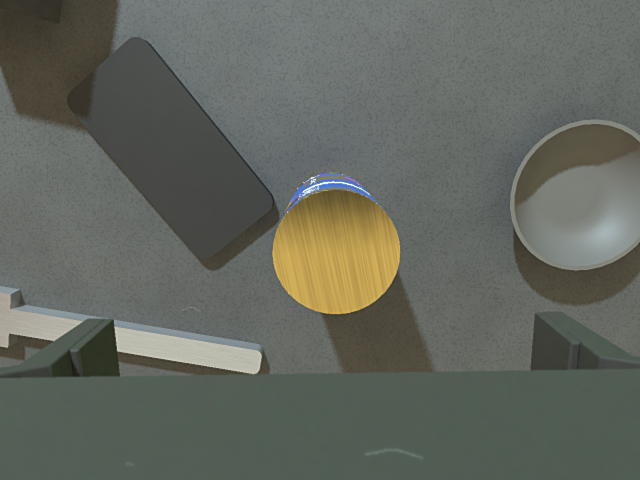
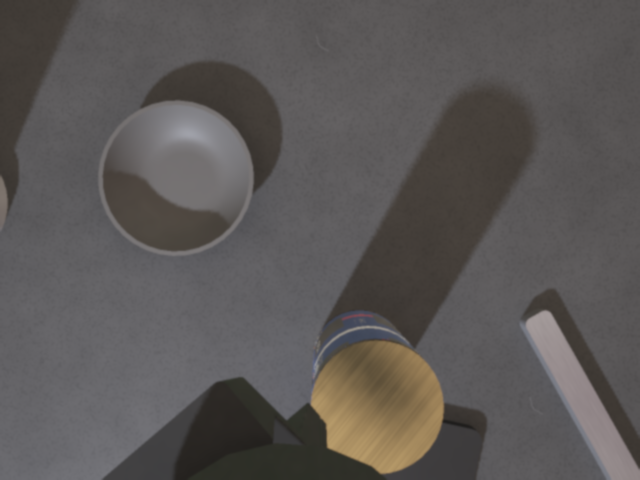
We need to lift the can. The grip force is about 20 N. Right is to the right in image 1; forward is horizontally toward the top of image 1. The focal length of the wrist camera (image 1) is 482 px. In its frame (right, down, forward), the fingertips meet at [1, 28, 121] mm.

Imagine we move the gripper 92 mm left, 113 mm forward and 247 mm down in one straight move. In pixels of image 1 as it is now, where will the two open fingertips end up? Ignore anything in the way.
[118, 51] and [265, 48]

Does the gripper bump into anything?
Yes.
